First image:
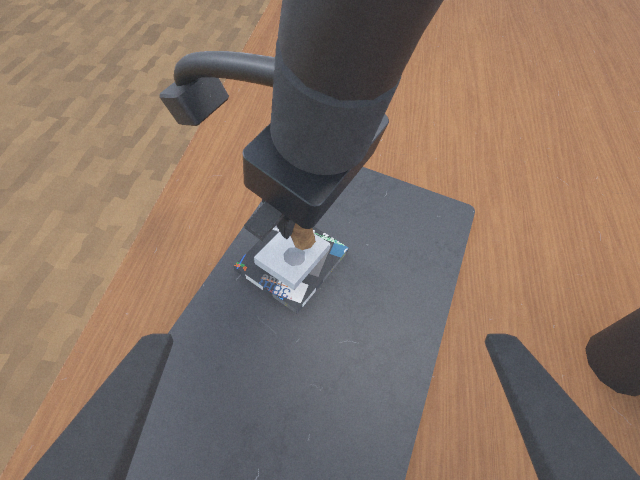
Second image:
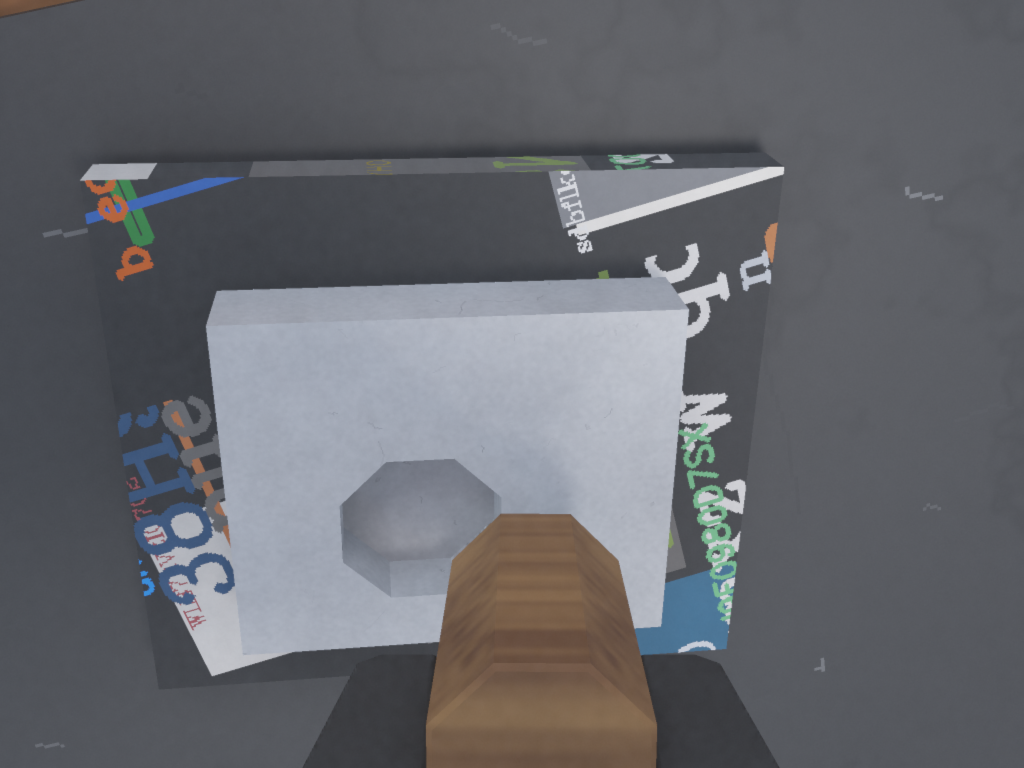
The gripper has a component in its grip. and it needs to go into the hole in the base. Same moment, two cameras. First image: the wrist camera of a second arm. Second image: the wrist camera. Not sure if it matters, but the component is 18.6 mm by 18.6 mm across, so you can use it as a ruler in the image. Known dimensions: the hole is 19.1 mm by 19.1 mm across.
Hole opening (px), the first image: (294, 256)
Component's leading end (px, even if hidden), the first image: (304, 241)
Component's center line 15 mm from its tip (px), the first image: (300, 230)
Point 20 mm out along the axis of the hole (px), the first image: (295, 243)
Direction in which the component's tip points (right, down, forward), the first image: [0.20, 0.58, 0.79]
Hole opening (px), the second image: (421, 530)
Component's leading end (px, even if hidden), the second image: (535, 590)
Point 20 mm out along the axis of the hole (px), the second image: (432, 635)
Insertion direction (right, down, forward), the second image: [-0.13, -0.43, 0.89]
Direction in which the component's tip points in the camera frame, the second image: [0.01, -0.22, 0.98]
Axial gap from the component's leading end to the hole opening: 11.1 mm
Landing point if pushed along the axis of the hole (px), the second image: (521, 536)
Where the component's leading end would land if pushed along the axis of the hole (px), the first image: (304, 248)
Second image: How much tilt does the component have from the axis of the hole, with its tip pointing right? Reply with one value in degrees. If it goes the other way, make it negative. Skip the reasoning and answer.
6
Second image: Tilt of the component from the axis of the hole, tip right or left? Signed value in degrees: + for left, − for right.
-6
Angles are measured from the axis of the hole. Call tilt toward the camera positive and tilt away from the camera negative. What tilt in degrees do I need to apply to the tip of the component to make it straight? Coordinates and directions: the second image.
+14°
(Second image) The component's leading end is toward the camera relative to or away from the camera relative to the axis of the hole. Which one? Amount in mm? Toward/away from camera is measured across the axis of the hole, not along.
3.4 mm away
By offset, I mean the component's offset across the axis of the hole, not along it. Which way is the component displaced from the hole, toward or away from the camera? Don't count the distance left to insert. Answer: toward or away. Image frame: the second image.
away
